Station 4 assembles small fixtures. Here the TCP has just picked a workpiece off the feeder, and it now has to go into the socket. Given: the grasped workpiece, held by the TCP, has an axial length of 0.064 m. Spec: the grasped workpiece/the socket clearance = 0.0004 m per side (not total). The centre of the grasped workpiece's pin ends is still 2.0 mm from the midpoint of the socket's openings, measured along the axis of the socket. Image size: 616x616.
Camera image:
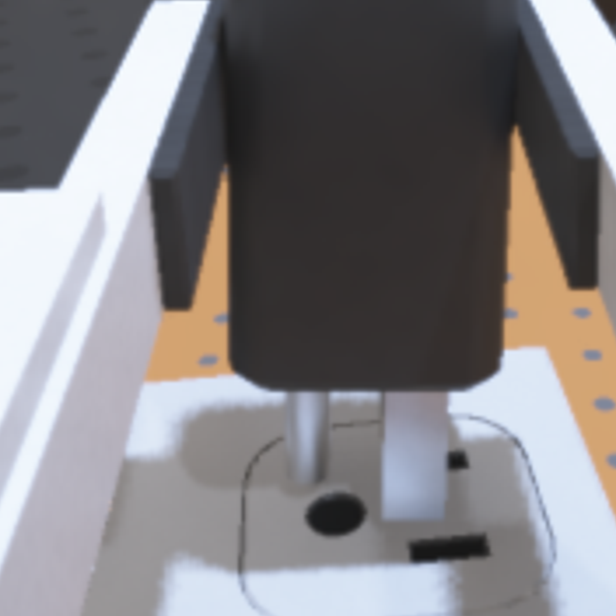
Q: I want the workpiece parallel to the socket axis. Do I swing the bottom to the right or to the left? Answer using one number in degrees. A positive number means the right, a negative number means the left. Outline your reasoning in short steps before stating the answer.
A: Bottom at (362, 473)
50 mm back along its center line: (370, 24)
If it were straight, that would be at (336, 25)
The difference has a component of 34.5 px to the right
At about 10.21 px/mm, that's 34.5 / 10.21 = 3.4 mm
Its back end leans asin(3.4 / 50) = 4° that way, so its bottom points to the left
Answer: 4
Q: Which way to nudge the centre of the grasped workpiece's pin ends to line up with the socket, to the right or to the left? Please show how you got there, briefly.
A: Bottom at (362, 473), socket at (391, 508)
Gap along the axis ≈ 2.0 mm
Pushed straight in, it lands at (363, 490)
Its miss has a component of 27.8 px to the left
Scale that way ≈ 9.42 px/mm
Offset = 27.8 / 9.42 = 3.0 mm
Answer: right
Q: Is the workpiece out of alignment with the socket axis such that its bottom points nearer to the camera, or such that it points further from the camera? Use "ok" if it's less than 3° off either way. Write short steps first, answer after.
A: If it were straight, the workpiece would be seen about 52° from end-on
It's seen about 52° from end-on
Its back end leans 52 - 52 = 0°
Answer: ok
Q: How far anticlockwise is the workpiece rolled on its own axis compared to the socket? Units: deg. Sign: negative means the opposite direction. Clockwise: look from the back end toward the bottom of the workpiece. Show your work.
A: Across its bottom, its midline runs from (285, 473) to (438, 473)
Matched to the socket, that would run from (285, 476) to (437, 470)
So it's rolled about 3° clockwise
Answer: -3
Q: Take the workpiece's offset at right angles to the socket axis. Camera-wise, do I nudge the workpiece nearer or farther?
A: nearer
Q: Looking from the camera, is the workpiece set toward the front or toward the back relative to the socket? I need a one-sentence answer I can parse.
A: It is set toward the back.
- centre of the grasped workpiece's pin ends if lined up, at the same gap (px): (391, 491)
